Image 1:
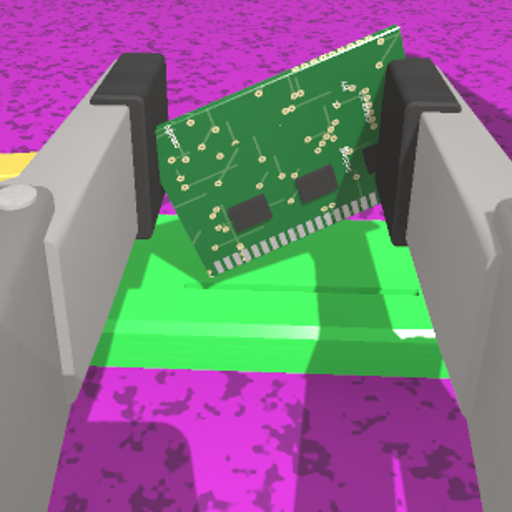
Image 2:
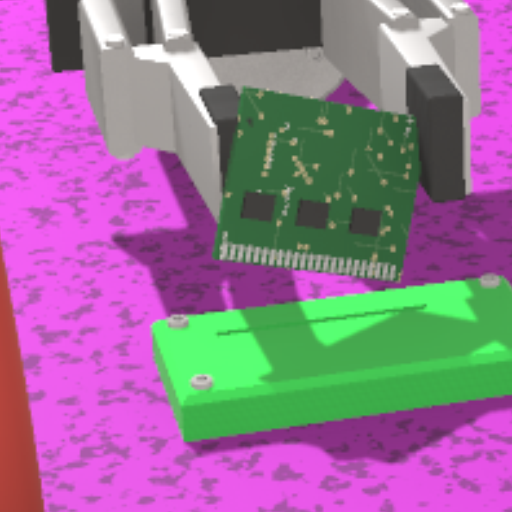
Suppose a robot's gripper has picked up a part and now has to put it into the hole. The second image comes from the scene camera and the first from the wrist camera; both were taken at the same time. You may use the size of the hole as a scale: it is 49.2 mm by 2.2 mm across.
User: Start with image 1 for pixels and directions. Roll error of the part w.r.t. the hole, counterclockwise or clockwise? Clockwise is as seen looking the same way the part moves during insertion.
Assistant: counterclockwise
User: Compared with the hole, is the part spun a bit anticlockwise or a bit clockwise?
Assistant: anticlockwise
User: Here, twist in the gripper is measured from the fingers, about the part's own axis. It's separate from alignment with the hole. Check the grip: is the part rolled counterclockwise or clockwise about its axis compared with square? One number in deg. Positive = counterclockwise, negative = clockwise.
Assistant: +19
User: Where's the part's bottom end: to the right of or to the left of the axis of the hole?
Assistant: right
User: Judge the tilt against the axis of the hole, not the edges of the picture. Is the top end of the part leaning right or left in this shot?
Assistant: Left.
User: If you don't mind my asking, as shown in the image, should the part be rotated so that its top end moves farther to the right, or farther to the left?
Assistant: Its top end should move 15° farther to the right.
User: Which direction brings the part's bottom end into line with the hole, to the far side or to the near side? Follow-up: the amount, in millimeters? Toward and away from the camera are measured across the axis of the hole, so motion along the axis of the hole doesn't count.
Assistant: near side, 2 mm
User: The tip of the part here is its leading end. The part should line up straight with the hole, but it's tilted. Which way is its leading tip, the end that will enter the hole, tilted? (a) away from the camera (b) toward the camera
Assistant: a
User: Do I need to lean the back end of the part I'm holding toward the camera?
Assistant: No.
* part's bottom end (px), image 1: (319, 228)
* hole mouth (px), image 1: (300, 288)
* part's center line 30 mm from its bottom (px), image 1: (281, 118)
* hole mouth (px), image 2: (323, 320)
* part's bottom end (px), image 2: (308, 270)
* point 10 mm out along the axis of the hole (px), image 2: (321, 280)
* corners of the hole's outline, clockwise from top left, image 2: (215, 332), (426, 304), (428, 308), (217, 336)
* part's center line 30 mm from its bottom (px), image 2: (331, 140)
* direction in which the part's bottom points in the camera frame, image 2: [-0.19, 0.98, 0.07]
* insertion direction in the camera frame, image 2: [-0.02, 0.91, 0.41]
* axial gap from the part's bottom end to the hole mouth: 14 mm
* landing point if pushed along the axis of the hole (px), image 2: (311, 325)
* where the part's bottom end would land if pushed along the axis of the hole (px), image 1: (315, 282)
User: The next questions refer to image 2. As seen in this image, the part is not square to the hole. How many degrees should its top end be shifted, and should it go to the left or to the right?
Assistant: 13 degrees, to the left
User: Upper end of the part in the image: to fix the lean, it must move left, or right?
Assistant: left
